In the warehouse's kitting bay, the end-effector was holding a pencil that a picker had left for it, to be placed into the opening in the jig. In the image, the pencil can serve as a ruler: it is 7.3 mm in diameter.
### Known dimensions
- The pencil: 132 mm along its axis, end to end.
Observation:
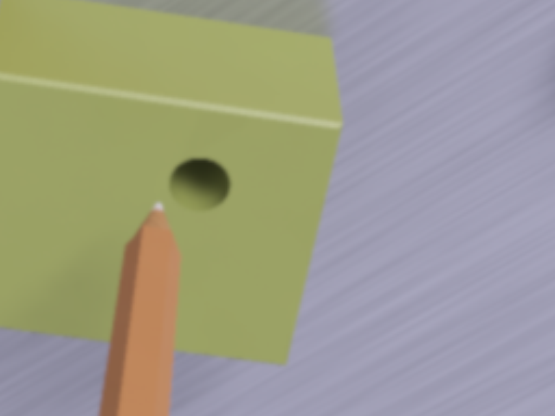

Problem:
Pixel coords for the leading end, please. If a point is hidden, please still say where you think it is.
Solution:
(158,205)
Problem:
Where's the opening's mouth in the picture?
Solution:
(199,184)
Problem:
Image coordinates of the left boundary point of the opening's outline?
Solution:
(168,183)
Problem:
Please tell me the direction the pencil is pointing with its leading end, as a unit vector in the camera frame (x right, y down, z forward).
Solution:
[0.01, -0.41, 0.91]
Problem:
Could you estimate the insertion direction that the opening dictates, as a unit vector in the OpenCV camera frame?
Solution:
[0.00, -0.57, 0.82]
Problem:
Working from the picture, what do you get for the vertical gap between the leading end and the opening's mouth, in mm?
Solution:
8.7 mm
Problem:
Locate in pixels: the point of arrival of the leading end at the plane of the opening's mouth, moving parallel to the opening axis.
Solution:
(159,173)
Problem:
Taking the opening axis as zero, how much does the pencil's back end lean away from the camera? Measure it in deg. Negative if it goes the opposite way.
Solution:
-11
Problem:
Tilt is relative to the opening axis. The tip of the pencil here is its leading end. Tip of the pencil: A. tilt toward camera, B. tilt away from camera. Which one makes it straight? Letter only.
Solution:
A
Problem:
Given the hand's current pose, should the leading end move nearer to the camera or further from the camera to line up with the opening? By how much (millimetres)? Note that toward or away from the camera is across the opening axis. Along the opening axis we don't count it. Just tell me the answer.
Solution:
further, 1.6 mm
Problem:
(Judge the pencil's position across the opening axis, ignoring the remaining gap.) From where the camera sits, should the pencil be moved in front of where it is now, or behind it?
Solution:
behind
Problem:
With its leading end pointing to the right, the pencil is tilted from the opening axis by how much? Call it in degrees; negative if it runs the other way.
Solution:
1
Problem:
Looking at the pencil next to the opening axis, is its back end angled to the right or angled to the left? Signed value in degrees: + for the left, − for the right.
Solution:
1
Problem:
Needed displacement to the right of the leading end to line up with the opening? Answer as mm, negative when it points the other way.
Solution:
5.7
